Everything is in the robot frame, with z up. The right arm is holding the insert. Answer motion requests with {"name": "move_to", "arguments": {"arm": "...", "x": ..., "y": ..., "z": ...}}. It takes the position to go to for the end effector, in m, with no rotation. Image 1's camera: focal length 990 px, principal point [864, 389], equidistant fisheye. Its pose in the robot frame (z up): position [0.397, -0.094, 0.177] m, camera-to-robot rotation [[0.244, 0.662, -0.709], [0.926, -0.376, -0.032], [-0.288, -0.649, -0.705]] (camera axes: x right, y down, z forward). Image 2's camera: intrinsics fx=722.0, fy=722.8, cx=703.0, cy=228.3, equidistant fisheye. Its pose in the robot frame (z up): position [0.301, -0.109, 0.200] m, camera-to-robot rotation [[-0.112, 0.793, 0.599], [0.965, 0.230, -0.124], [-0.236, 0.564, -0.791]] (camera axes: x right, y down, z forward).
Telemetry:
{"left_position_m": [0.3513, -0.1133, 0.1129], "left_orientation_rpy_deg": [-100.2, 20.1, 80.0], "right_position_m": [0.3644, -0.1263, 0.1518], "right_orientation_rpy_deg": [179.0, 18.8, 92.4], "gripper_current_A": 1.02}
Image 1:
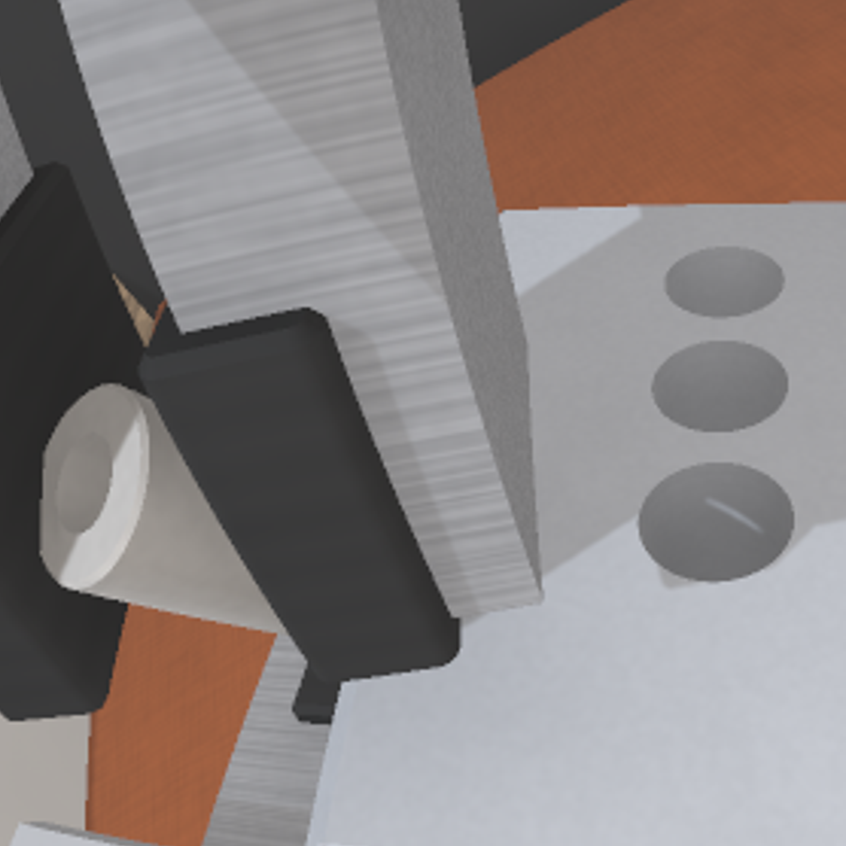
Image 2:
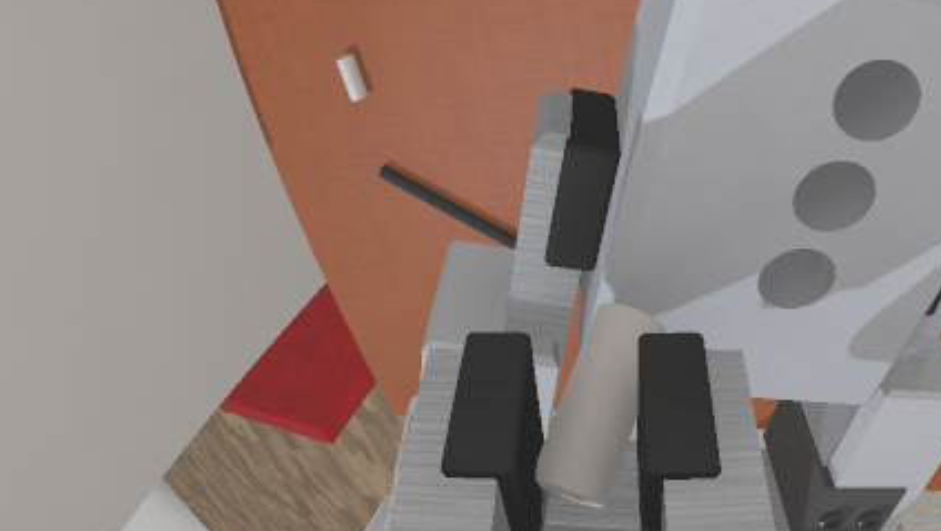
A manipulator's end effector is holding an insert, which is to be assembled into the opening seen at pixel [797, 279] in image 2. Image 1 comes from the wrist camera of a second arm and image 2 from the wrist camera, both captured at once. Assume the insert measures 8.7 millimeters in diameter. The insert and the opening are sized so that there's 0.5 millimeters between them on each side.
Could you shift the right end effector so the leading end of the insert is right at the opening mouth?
{"name": "move_to", "arguments": {"arm": "right", "x": 0.3606, "y": -0.1087, "z": 0.1418}}
